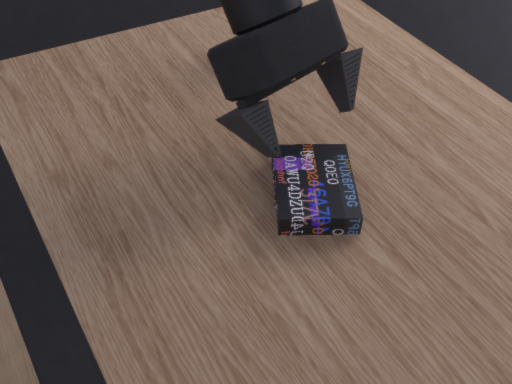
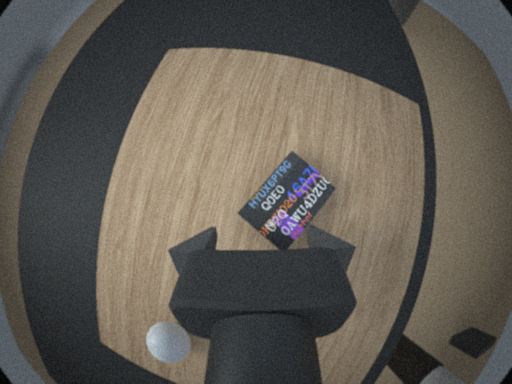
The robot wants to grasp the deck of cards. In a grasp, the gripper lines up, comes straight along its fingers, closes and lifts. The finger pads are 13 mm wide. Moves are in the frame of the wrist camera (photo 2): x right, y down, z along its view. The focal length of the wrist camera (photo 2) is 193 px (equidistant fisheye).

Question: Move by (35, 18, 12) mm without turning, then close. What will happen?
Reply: It slips out of the fingers as they lift.

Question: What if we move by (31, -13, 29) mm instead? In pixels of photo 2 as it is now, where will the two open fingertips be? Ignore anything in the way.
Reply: (250, 214) and (326, 212)

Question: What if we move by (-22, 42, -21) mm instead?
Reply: (190, 279) and (285, 282)
